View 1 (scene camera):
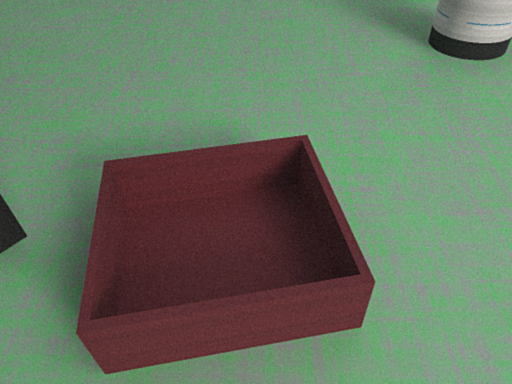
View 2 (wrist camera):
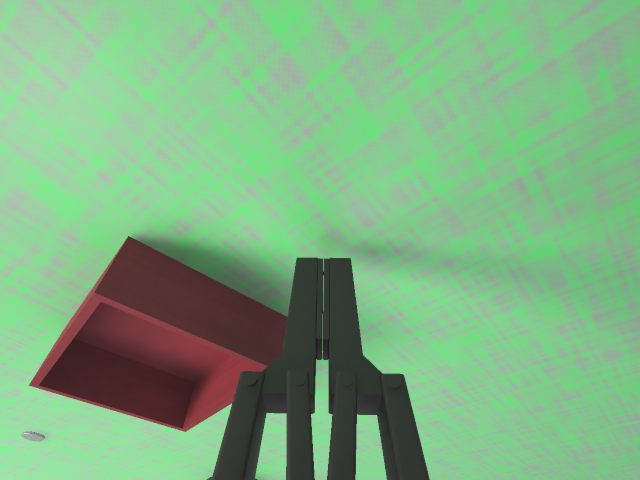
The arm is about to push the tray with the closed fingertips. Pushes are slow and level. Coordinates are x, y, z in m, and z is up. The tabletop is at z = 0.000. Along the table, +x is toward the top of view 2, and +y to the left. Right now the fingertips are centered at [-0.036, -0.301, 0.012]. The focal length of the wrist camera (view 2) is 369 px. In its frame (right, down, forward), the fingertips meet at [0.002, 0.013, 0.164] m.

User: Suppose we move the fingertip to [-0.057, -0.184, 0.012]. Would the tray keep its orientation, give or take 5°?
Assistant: No.

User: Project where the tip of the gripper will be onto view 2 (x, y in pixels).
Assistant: [84, 296]

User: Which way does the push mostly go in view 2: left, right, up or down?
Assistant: left
